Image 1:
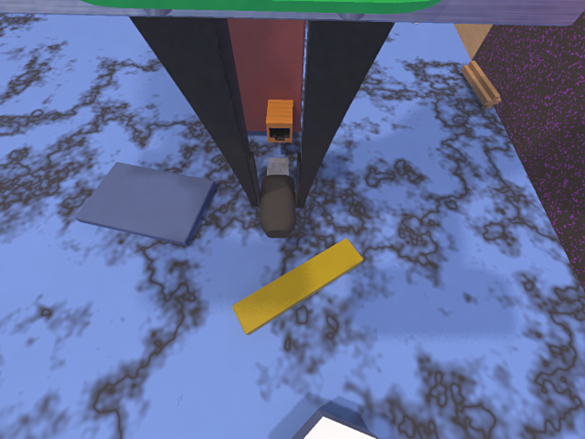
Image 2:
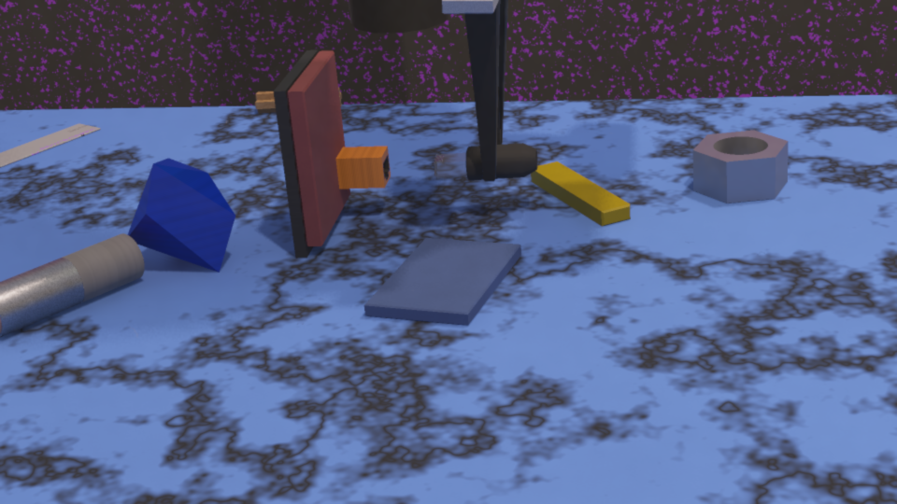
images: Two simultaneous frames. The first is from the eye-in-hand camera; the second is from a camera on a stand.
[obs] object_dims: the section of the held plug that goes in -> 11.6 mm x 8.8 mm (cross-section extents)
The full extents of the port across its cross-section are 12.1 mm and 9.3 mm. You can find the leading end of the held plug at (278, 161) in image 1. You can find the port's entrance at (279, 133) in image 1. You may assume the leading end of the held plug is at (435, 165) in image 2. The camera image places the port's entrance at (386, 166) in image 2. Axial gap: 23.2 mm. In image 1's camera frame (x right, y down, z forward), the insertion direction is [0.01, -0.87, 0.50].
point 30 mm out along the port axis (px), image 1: (277, 170)
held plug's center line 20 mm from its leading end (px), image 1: (278, 189)
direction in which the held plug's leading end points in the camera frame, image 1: [-0.03, -0.86, 0.51]
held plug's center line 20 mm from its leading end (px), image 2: (478, 162)
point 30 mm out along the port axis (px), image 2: (450, 165)
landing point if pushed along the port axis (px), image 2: (386, 166)
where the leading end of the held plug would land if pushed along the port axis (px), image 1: (279, 133)
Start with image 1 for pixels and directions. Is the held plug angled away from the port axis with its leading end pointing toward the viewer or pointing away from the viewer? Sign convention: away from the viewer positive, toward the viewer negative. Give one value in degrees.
1
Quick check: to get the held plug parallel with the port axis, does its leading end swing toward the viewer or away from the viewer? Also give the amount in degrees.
1° toward
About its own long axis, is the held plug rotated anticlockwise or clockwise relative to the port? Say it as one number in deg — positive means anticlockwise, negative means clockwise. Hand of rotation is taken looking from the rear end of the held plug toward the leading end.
0
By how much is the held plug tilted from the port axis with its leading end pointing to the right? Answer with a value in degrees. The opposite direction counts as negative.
-2
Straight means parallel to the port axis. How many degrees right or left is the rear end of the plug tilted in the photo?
2° right.
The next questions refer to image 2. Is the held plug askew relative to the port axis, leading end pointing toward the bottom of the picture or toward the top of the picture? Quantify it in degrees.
2° down
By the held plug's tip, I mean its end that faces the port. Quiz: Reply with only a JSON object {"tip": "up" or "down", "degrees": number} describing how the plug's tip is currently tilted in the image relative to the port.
{"tip": "down", "degrees": 2}
